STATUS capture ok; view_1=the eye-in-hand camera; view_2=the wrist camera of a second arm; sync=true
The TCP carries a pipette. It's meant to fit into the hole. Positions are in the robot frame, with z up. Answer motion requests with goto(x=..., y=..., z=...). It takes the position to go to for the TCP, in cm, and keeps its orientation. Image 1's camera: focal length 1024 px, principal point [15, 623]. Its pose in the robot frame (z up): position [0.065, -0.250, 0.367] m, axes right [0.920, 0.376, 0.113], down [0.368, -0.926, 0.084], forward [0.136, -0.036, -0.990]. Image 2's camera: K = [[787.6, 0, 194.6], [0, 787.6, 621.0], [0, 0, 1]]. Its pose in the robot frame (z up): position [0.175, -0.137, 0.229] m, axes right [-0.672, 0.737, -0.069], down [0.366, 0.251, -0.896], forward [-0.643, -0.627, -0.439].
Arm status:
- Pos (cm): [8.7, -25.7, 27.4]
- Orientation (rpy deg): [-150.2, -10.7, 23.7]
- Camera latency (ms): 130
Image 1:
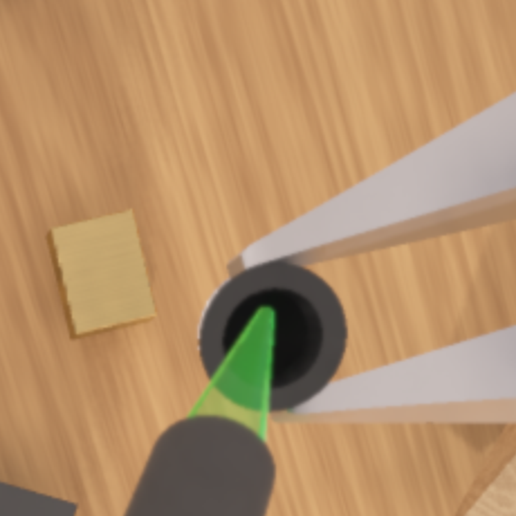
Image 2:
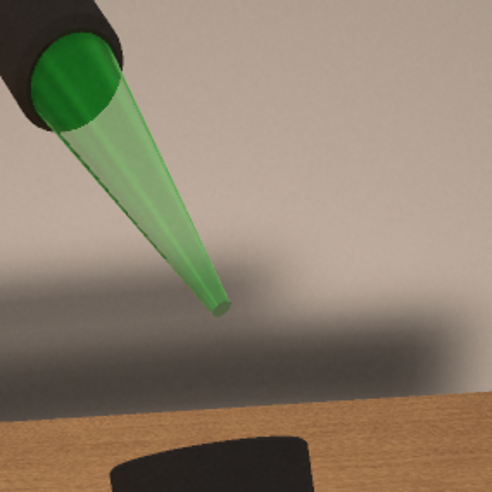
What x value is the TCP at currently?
8.7

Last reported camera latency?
130 ms

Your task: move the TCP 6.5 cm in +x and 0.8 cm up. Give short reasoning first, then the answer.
Now at [8.7, -25.7, 27.4]
Move by [6.5, 0.0, 0.8]
x: 8.7 + 6.5 = 15.2
y: -25.7 + 0.0 = -25.7
z: 27.4 + 0.8 = 28.2
=> goto(x=15.2, y=-25.7, z=28.2)
